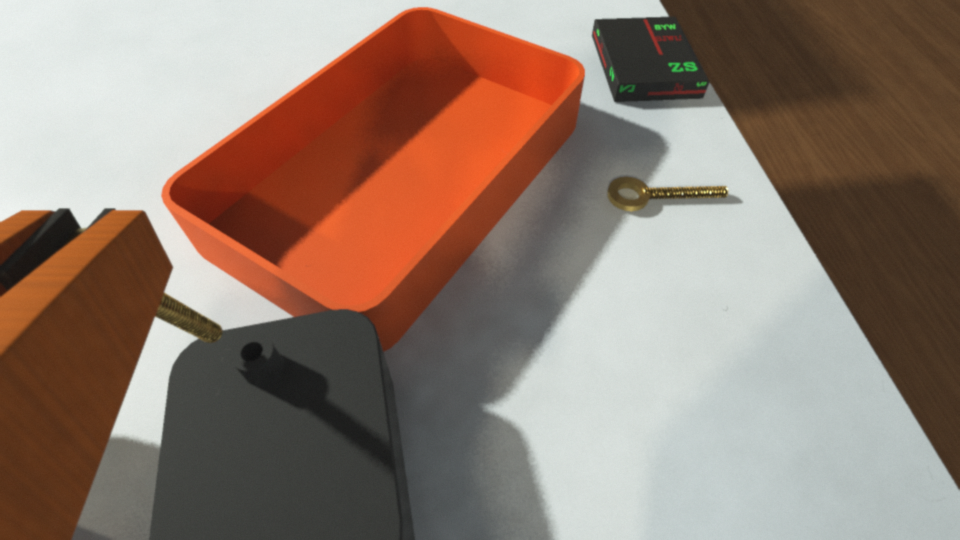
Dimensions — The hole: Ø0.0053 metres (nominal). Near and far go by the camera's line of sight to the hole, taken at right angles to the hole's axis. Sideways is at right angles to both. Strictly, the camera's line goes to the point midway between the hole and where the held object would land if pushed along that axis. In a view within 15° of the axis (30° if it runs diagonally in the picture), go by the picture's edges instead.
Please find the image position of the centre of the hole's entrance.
(251, 351)
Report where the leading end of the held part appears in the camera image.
(212, 333)
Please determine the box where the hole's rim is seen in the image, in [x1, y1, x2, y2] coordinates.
[240, 341, 262, 361]
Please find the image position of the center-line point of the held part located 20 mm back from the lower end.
(166, 308)
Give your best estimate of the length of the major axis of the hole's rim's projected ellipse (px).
24 px
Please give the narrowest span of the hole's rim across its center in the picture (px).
18 px
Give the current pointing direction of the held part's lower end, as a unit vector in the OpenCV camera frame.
[0.00, 0.36, 0.93]
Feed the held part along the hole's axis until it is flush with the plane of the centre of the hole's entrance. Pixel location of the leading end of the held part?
(222, 345)
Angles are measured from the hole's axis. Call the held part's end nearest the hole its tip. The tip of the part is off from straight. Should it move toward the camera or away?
toward
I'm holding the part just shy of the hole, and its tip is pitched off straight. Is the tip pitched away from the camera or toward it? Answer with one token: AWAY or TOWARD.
AWAY
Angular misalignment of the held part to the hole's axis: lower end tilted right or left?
Right
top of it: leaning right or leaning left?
left
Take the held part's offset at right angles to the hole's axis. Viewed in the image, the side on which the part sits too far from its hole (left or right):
Left
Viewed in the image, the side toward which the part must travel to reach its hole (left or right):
Right
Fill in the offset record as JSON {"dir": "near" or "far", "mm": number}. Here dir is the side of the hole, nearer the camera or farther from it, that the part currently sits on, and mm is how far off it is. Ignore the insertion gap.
{"dir": "far", "mm": 6.4}
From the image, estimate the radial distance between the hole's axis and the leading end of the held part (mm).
7.7 mm
